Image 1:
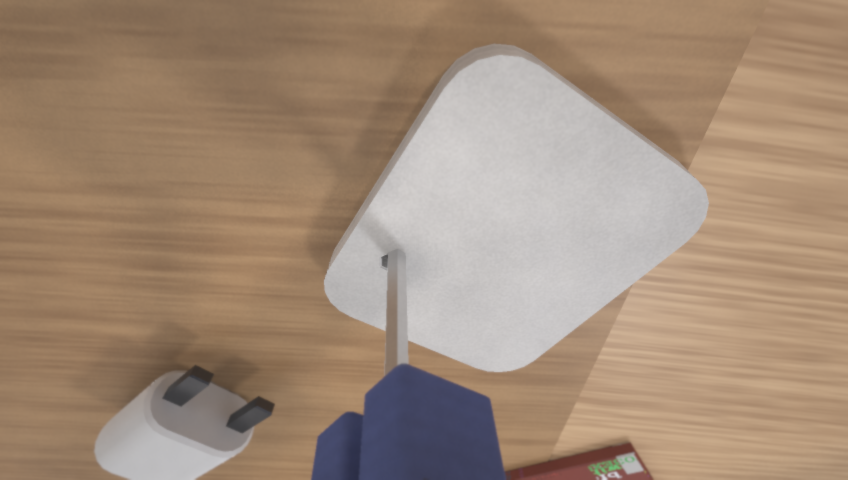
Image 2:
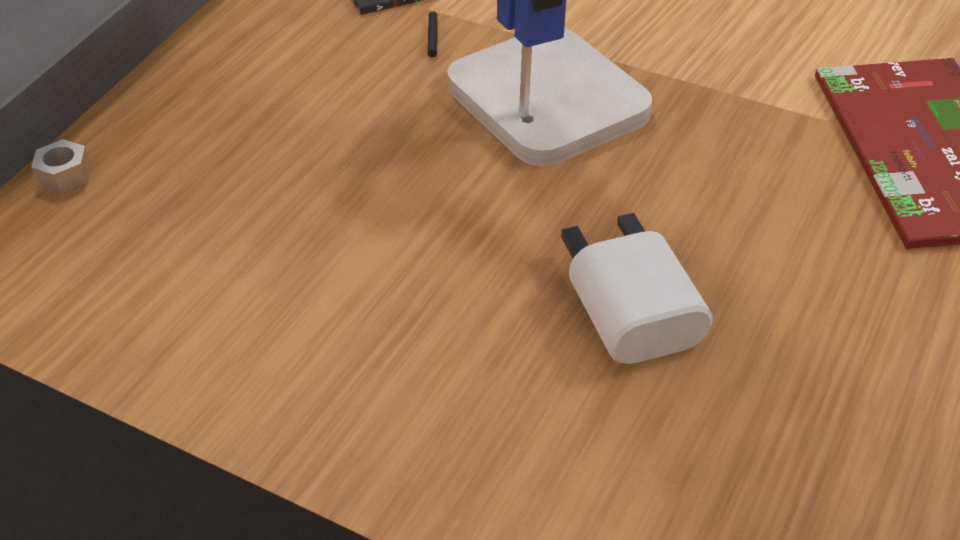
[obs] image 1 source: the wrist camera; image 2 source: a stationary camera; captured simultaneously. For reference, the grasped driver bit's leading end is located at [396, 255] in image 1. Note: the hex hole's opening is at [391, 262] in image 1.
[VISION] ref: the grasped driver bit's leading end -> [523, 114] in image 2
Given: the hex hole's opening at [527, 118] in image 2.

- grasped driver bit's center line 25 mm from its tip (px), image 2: [526, 61]
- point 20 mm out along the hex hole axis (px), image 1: [382, 328]

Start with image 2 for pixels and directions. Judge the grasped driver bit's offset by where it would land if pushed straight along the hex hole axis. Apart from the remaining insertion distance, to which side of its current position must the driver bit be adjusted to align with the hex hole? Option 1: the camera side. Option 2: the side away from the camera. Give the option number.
1

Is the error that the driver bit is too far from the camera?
Yes

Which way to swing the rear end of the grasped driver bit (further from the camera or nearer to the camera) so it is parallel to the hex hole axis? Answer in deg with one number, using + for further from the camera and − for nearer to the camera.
-4

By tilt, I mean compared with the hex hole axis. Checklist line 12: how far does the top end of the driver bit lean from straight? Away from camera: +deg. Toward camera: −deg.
4°
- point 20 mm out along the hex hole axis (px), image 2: [528, 78]

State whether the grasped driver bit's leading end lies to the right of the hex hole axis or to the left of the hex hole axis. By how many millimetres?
left, 1.6 mm

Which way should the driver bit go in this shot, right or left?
It should go right.
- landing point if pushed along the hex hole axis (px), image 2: [523, 115]
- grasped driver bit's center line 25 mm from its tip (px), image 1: [396, 342]
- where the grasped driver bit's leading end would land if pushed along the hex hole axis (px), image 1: [396, 255]
